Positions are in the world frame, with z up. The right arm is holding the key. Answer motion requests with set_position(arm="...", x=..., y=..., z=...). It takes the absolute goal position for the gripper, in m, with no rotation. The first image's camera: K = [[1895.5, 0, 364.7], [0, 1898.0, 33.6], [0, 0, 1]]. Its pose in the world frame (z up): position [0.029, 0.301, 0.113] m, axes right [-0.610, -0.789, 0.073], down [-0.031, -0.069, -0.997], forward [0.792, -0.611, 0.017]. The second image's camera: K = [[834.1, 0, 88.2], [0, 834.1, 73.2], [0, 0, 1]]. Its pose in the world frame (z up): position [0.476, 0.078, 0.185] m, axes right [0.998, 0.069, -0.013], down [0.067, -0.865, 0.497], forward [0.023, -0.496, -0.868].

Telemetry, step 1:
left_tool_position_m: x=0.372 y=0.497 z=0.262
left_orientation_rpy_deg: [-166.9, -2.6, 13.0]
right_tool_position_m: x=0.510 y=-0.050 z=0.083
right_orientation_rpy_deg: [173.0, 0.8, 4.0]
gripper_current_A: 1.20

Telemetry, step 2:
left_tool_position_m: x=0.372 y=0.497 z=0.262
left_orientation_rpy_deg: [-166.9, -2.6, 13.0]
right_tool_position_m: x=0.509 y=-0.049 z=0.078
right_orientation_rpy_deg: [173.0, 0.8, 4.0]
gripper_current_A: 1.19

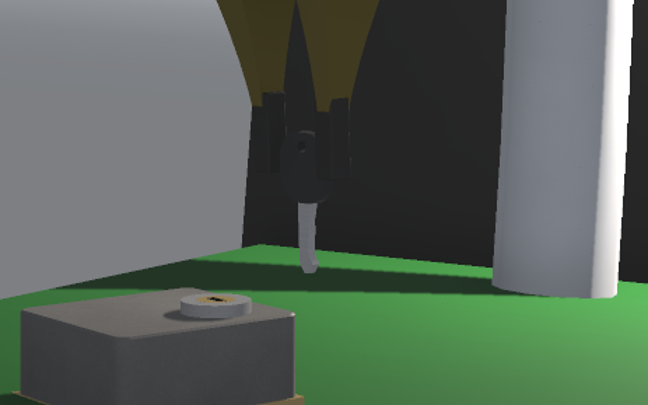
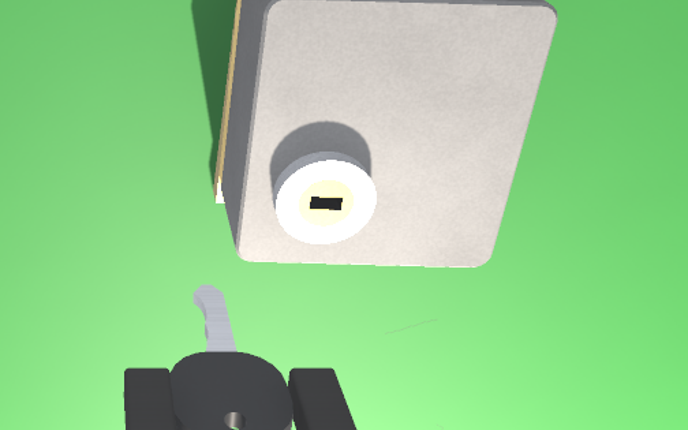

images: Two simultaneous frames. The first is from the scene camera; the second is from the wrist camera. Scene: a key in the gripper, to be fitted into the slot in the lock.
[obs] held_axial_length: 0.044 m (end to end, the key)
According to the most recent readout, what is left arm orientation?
[-166.9, -2.6, 13.0]

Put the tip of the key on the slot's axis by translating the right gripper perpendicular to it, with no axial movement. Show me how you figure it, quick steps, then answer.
Now at x=0.509 y=-0.049 z=0.078
Move by x=0.026 y=0.018 z=-0.001
x: 0.509 + 0.026 = 0.535
y: -0.049 + 0.018 = -0.031
z: 0.078 - 0.001 = 0.077
Final answer: set_position(arm="right", x=0.535, y=-0.031, z=0.077)
